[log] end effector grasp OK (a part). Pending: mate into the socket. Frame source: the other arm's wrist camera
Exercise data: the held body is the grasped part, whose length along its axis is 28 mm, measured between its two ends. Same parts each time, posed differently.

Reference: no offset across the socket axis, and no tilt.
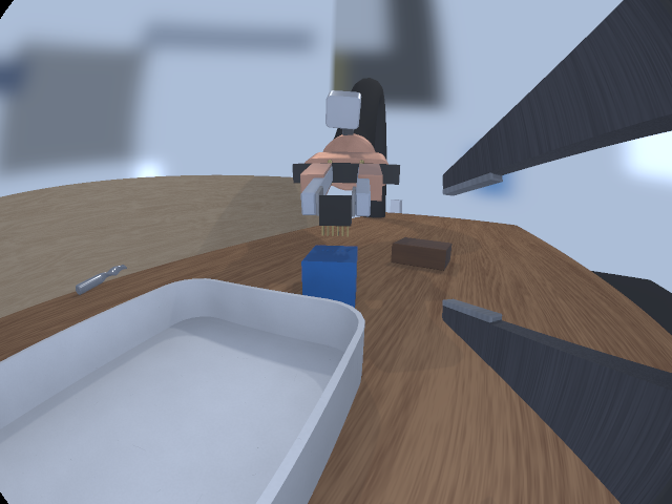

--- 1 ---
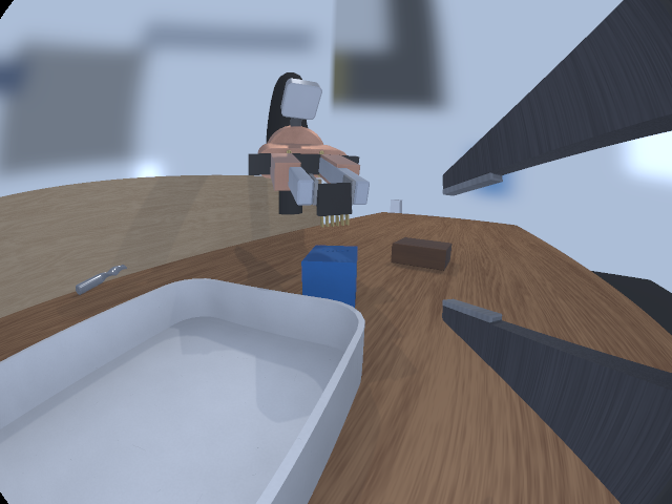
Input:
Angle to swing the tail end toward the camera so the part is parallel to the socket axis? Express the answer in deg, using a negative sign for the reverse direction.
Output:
0
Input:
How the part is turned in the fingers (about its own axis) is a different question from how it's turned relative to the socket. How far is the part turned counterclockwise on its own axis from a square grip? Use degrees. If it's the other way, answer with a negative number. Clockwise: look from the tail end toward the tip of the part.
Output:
0
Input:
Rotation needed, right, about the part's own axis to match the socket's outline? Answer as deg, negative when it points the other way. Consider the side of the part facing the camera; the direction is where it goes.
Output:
-23
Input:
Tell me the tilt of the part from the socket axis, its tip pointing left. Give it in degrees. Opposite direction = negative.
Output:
-3
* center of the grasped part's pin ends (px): [335, 225]
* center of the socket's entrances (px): [335, 250]
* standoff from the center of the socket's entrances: 19.0 mm

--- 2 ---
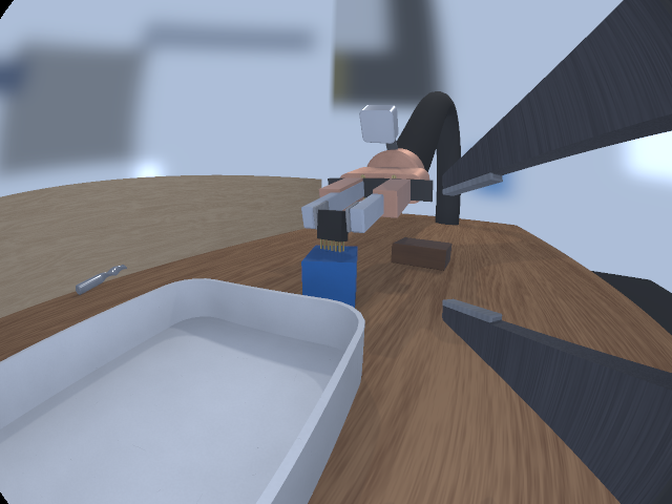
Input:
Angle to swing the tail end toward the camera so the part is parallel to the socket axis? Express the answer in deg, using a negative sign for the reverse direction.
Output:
+3
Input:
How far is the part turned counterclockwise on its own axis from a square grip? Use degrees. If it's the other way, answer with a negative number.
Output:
-13
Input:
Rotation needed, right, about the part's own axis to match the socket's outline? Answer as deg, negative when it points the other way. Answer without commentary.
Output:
+34
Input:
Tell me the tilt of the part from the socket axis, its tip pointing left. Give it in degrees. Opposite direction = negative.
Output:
+1
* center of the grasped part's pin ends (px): [331, 250]
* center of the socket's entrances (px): [335, 250]
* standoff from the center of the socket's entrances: 0.4 mm

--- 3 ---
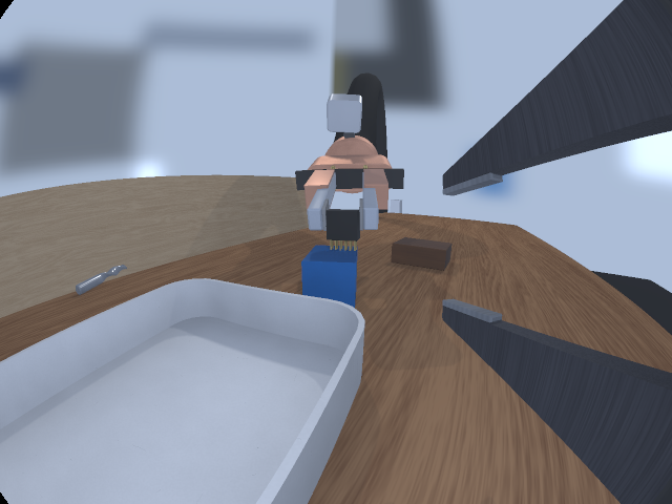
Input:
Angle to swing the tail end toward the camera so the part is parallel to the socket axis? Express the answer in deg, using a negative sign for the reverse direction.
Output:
-2
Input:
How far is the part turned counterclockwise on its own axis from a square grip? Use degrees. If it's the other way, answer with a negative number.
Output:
-12
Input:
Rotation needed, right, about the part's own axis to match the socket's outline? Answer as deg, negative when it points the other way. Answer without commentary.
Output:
+12
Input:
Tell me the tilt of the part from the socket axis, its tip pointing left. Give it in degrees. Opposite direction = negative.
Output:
-2
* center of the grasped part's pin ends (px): [343, 249]
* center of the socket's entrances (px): [335, 250]
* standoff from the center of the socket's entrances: 1.0 mm
